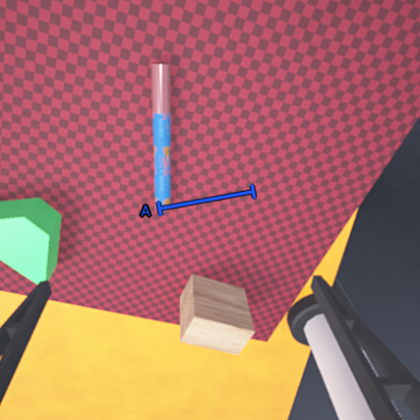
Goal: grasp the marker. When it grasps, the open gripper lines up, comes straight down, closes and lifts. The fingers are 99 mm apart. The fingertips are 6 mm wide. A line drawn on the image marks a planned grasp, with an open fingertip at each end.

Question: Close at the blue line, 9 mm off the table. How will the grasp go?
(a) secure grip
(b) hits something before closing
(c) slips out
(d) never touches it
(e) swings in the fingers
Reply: b
